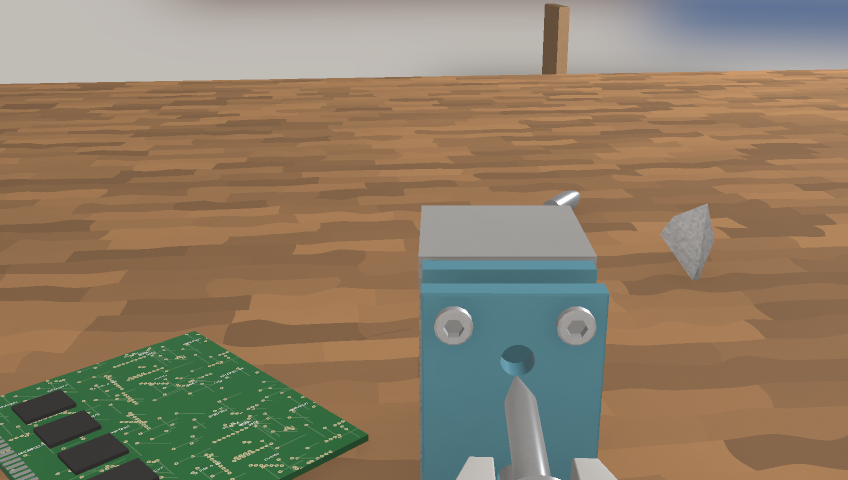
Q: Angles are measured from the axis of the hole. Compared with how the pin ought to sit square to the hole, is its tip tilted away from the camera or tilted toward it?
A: Toward it

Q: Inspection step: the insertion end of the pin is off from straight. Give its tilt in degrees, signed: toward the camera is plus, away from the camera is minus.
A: 3°

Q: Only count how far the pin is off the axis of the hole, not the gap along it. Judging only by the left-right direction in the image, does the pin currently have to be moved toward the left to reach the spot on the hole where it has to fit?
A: No
